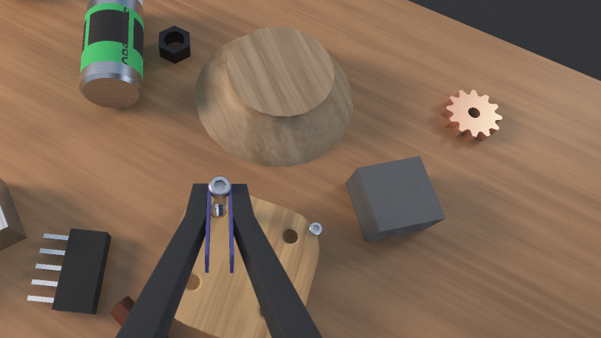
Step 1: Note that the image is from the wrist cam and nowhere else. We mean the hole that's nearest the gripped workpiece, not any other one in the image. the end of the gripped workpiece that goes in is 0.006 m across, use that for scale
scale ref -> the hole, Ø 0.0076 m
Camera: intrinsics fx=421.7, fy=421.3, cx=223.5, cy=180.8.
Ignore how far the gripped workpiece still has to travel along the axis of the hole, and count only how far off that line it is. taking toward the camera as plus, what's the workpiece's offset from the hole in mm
+1.1 mm

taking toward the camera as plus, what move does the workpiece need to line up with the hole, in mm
-1.1 mm

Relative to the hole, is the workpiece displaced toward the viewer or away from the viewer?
Toward the viewer
